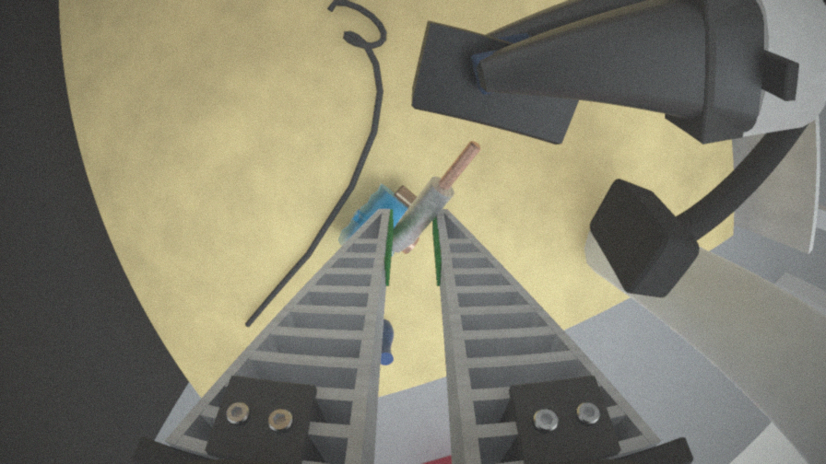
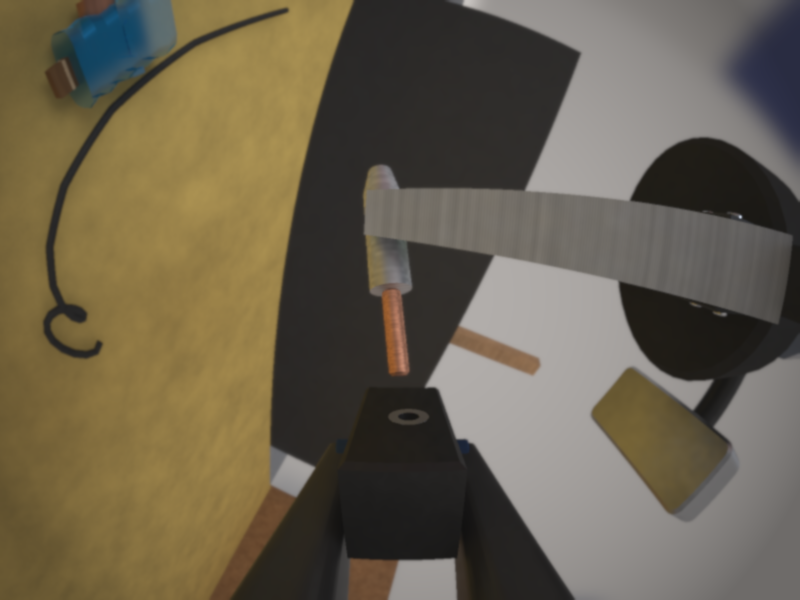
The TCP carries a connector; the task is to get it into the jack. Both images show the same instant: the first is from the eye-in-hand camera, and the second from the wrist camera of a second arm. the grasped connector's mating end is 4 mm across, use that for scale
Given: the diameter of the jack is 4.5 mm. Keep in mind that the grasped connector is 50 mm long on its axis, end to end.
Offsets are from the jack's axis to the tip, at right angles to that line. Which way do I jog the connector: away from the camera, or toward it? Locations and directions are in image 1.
toward

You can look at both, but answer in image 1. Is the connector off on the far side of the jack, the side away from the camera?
Yes

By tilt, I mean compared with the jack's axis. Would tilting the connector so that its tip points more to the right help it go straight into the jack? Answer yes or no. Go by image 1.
no
